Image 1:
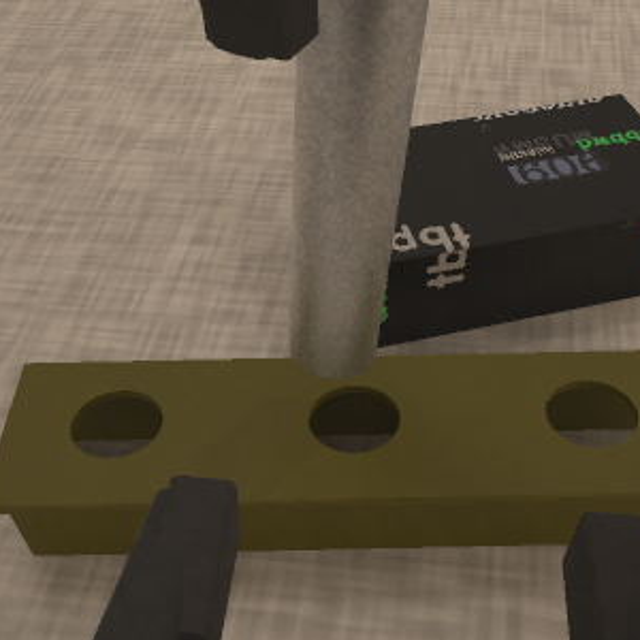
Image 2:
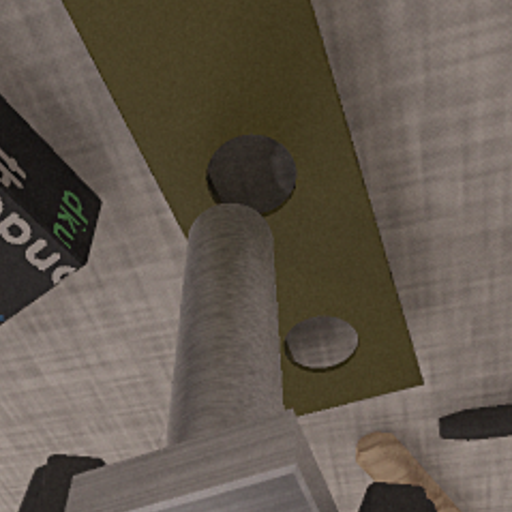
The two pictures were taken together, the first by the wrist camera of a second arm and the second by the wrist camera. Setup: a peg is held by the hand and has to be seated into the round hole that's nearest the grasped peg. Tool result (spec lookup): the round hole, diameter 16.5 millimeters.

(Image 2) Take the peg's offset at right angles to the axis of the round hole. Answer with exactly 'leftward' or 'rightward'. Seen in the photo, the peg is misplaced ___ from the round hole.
leftward

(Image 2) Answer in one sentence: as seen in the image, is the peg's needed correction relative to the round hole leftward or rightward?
Its needed correction is rightward.

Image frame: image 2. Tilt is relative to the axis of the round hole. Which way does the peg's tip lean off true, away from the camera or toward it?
Away

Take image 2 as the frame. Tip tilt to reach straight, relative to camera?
8° toward the camera.

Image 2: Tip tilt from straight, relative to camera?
8° away from the camera.

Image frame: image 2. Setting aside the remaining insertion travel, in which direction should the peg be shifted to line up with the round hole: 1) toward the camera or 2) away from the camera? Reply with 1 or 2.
1

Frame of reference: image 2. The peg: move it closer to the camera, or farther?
Closer
